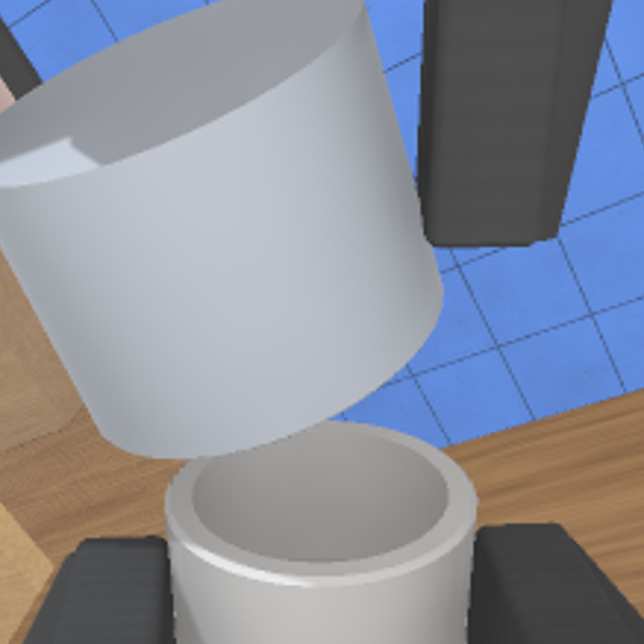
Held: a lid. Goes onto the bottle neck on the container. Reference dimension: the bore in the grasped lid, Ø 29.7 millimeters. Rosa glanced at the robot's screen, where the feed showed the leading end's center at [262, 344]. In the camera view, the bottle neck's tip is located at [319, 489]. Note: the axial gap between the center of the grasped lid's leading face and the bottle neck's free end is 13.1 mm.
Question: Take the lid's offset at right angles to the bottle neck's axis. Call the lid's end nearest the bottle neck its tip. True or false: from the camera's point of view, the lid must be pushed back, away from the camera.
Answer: False
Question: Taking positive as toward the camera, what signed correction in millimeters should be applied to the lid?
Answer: +3.0 mm
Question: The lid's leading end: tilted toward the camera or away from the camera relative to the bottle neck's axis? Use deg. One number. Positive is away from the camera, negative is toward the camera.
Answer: 6
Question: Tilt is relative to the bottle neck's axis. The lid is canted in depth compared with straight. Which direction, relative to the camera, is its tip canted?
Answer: Away from the camera
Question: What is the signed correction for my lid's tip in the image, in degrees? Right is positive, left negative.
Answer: -18°
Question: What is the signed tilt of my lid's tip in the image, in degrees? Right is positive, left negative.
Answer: 18°
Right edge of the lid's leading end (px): [443, 287]
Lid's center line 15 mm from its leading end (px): [198, 184]
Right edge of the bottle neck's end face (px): [469, 486]
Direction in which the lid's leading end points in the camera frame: [0.34, 0.72, 0.60]
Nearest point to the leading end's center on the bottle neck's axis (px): [319, 357]
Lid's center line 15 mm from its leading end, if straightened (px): [256, 168]
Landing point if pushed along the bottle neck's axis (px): [266, 474]
